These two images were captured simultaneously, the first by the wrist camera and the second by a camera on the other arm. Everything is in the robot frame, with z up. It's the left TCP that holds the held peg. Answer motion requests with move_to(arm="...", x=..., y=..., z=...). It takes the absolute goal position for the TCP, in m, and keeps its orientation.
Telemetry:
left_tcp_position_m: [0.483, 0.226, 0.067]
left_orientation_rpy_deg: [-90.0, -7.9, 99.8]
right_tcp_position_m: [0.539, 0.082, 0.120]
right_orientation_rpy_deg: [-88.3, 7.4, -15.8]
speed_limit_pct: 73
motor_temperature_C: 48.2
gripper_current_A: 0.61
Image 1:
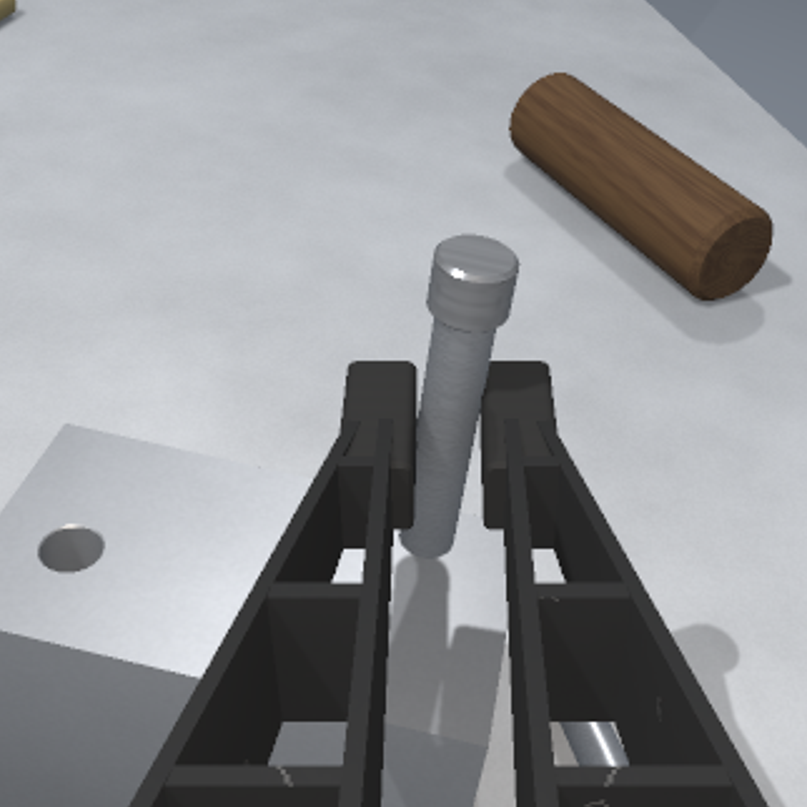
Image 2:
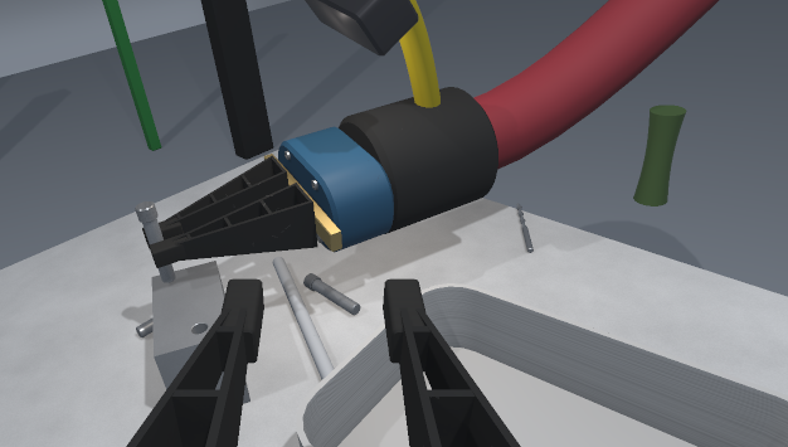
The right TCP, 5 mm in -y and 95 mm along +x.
move_to(arm="right", x=0.634, y=0.077, z=0.120)
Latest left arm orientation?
[-90.0, -7.9, 99.8]
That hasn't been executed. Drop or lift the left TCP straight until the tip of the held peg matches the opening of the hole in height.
move_to(arm="left", x=0.483, y=0.226, z=0.064)
